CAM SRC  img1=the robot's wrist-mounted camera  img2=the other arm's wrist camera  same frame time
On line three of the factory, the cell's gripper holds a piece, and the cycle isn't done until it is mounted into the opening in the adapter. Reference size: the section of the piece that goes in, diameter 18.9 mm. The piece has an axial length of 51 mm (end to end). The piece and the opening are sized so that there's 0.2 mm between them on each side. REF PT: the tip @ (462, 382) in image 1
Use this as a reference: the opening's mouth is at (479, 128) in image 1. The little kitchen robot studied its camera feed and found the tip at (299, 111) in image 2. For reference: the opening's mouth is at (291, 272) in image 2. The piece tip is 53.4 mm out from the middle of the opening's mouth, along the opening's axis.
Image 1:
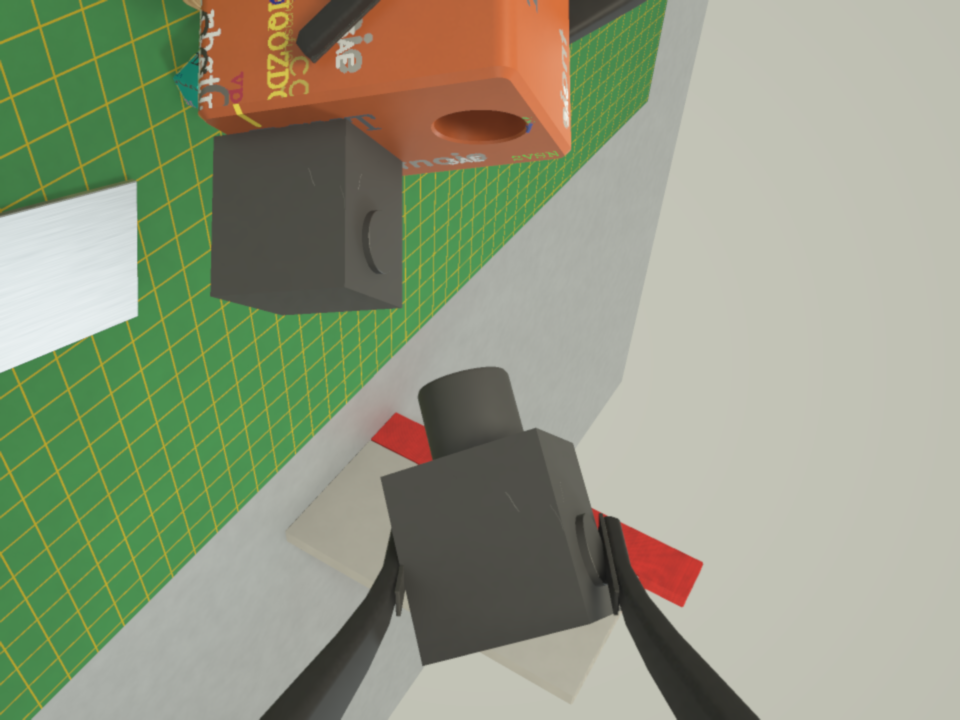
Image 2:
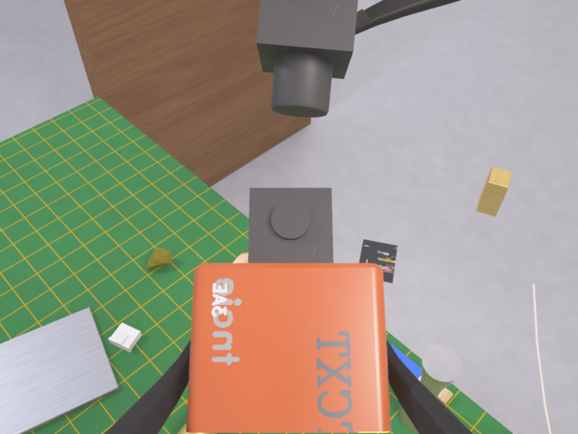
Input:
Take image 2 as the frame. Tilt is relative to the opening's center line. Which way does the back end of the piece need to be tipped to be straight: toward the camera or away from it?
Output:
The back end needs to be tipped away from the camera.

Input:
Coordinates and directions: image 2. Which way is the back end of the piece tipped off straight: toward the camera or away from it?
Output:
The back end is tipped toward the camera.

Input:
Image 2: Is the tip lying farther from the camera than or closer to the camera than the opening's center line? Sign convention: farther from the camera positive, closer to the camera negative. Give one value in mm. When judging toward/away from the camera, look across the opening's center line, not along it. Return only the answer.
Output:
3

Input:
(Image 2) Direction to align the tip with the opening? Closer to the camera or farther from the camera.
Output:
Closer

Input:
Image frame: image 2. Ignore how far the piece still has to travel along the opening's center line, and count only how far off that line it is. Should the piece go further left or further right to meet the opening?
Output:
left

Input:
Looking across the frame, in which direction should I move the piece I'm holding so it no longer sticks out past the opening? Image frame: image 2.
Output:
To the left.

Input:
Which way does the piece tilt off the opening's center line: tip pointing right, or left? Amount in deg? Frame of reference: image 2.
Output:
6° left

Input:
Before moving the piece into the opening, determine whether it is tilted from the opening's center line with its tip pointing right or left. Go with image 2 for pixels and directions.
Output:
Left
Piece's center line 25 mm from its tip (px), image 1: (493, 503)
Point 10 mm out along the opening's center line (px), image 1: (480, 174)
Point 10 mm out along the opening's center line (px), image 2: (291, 238)
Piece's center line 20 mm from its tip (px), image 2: (305, 50)
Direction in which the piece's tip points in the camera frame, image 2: [-0.09, 1.00, 0.00]
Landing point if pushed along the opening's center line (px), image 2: (300, 274)
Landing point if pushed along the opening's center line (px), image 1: (460, 125)
